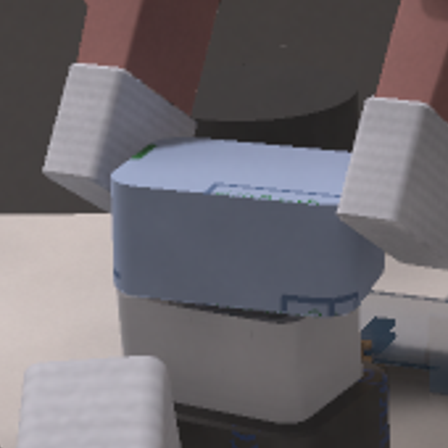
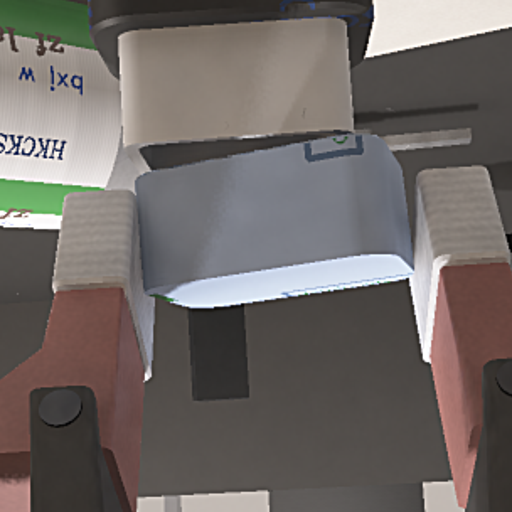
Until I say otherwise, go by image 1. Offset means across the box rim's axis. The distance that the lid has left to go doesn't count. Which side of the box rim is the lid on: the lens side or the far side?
the lens side
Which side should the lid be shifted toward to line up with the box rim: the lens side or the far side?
the far side
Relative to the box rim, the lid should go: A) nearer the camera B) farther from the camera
B
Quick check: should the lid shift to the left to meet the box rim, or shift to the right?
It should shift to the left.
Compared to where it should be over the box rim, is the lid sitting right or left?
right
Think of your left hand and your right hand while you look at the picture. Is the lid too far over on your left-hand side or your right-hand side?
It's too far over on the right-hand side.
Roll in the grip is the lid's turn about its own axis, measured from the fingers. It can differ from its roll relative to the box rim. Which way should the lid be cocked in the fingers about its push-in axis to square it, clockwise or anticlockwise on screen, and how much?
clockwise, 15°
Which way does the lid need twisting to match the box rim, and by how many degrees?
Clockwise, 15°
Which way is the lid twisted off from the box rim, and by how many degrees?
Counterclockwise, 15°
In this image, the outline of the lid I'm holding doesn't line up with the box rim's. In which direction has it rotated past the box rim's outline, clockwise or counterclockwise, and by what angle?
Counterclockwise, 15°.
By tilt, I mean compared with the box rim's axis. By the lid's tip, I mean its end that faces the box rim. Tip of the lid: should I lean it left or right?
Right.
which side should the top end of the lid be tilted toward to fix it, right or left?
left
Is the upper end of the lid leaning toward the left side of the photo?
No
